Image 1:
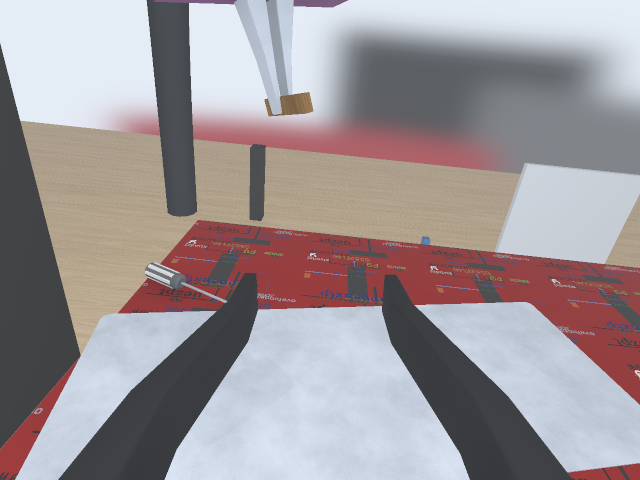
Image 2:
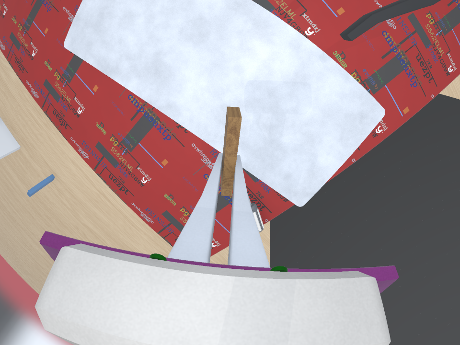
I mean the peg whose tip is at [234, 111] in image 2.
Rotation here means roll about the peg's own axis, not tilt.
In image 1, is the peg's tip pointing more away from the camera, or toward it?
Toward
